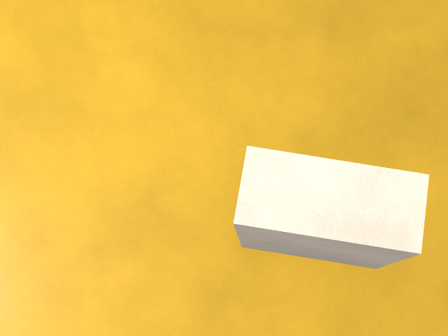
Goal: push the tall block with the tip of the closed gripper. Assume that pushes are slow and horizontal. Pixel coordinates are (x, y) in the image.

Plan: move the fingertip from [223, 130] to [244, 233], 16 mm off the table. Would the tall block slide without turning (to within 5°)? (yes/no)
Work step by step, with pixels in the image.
In the image, it goes mostly down.
The center of mass is at [321, 216]. Projected to the push's height, it's at [315, 224].
The push's line passes left of the center of mass.
Pushing down, left of the center of mass, turns it counterclockwise.
Answer: no
